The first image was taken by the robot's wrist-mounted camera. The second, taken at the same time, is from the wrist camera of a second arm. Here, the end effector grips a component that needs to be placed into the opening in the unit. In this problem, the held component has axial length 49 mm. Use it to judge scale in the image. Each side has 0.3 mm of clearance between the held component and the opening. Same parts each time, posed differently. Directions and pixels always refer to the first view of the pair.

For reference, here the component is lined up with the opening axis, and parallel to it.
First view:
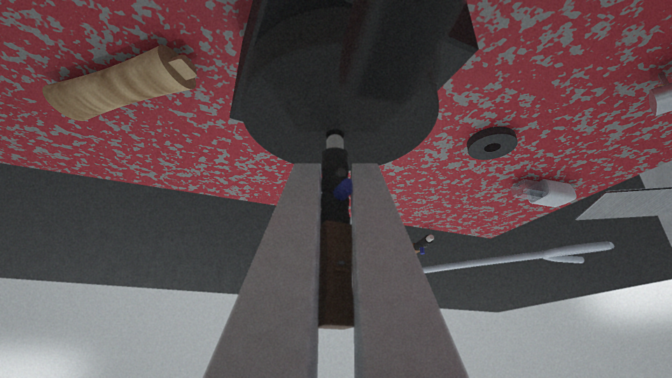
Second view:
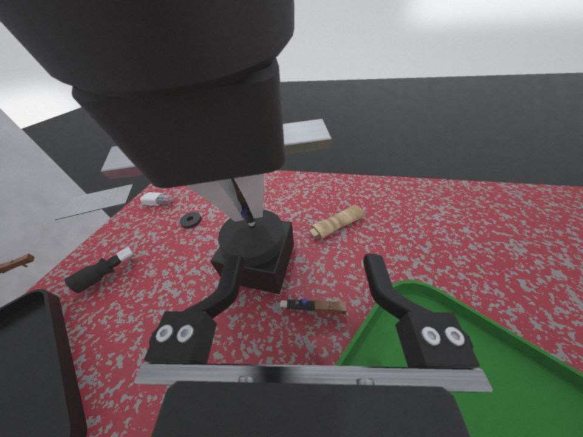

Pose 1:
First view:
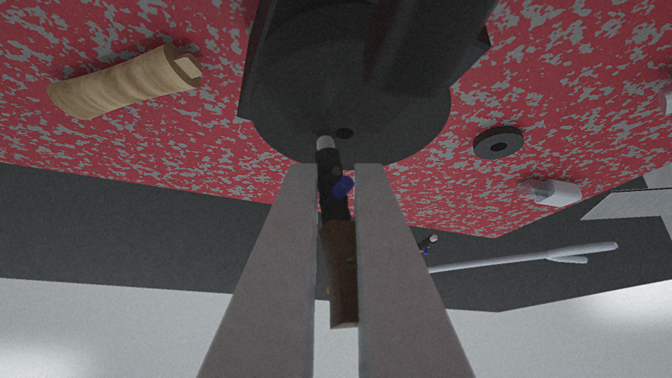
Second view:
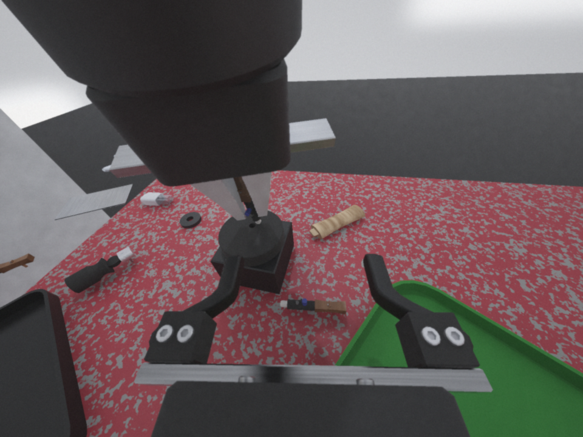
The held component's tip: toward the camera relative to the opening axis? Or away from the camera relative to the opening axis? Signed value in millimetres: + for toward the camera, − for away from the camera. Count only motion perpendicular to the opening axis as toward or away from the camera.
-1.6
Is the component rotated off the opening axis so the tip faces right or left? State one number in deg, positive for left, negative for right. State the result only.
+8
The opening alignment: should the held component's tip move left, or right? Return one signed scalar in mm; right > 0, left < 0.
+5.5
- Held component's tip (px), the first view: (324,139)
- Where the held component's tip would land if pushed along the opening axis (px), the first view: (324,136)
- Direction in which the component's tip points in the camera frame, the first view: [-0.13, -0.87, 0.48]
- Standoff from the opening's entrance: 0.9 mm
